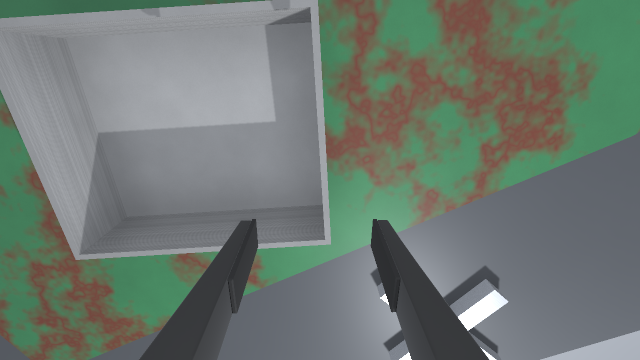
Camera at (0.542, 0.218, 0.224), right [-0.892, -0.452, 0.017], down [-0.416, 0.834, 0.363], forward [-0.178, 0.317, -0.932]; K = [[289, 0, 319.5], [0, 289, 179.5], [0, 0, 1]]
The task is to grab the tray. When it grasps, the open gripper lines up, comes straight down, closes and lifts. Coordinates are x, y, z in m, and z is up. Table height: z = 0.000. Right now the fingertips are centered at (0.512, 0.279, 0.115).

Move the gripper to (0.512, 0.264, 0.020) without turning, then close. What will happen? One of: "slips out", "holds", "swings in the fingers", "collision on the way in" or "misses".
holds

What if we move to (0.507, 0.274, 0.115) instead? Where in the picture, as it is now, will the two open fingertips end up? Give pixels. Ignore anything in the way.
(271, 228) and (385, 228)

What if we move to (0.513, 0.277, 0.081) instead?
(267, 195) and (360, 195)
